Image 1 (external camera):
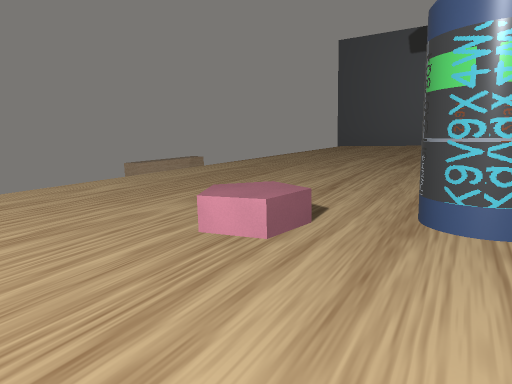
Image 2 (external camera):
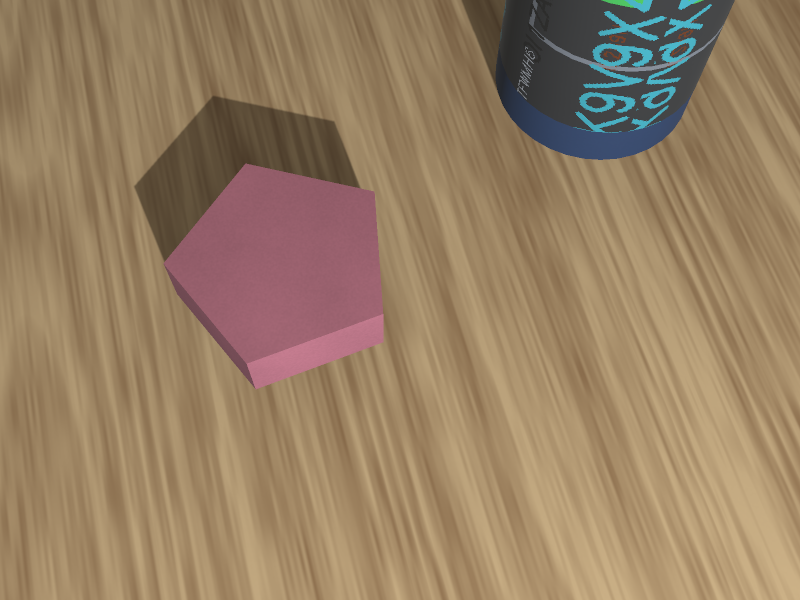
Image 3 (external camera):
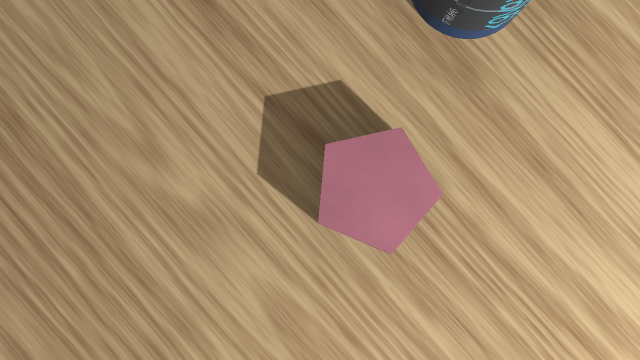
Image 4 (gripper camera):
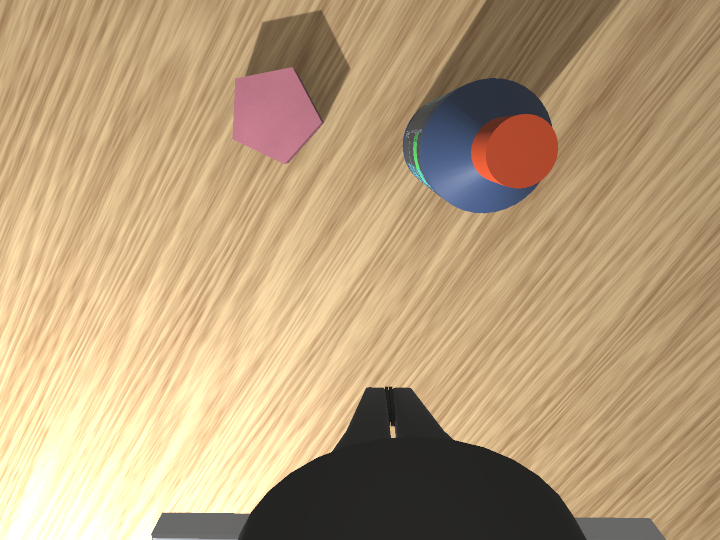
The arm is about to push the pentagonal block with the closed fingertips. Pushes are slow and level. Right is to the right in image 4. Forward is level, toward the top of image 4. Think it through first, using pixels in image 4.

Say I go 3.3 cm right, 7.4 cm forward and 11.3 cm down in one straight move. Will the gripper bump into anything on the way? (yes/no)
Path of the gripper's tip: (388, 393) to (439, 154)
Height above the table: 20.5 cm to 9.2 cm
After 10.9 cm, a finger hits the bottle at (448, 186).
Answer: yes
